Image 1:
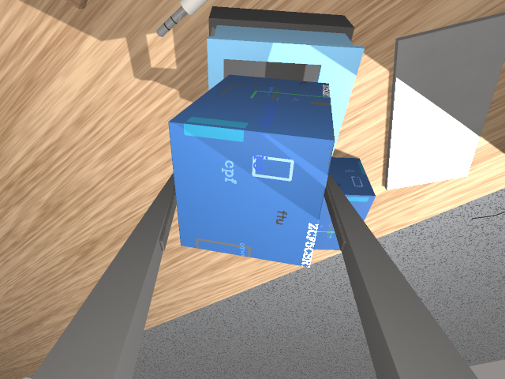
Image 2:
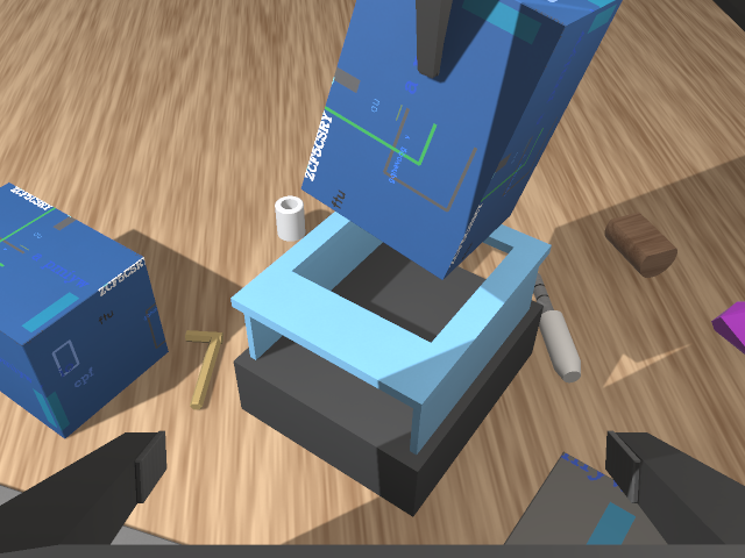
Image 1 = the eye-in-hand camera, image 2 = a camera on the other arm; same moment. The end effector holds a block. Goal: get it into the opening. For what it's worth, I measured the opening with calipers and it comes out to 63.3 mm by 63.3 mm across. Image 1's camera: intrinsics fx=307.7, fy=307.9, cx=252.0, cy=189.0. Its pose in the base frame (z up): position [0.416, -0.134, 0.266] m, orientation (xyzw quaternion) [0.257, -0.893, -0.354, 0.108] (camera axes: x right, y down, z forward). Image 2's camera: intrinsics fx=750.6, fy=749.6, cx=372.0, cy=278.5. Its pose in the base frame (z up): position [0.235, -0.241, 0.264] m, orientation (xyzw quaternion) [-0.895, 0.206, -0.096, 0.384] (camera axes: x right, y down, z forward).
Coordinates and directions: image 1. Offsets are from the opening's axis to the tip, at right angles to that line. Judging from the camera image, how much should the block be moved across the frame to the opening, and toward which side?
2 mm toward the left
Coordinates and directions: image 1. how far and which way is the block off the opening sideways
2 mm right
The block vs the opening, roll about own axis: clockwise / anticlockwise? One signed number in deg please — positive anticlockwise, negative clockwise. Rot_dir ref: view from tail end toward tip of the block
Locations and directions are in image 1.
2
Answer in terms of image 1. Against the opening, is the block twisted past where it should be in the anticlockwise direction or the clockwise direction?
anticlockwise
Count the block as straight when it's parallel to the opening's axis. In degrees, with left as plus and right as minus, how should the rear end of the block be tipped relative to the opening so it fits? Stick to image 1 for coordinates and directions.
-10°
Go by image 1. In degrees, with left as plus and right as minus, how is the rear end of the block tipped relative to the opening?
+10°
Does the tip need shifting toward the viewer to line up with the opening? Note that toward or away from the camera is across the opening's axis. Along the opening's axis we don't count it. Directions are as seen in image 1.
No
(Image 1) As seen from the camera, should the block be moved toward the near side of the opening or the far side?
far
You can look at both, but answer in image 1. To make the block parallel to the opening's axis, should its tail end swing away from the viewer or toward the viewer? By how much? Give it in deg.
Away, 14°
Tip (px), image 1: (274, 126)
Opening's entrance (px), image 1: (268, 106)
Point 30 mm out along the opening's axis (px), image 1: (270, 130)
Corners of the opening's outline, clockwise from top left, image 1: (223, 59), (321, 64), (304, 145), (223, 141)
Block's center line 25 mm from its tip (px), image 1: (268, 141)
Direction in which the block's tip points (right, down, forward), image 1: [0.19, -0.51, 0.84]
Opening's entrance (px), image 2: (405, 258)
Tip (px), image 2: (411, 203)
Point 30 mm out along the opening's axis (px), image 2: (408, 198)
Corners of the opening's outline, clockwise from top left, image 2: (291, 271), (384, 191), (514, 247), (431, 342)
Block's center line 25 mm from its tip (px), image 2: (434, 145)
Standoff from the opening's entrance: 30 mm
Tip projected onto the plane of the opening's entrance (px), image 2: (407, 264)
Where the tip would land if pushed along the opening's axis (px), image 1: (271, 104)
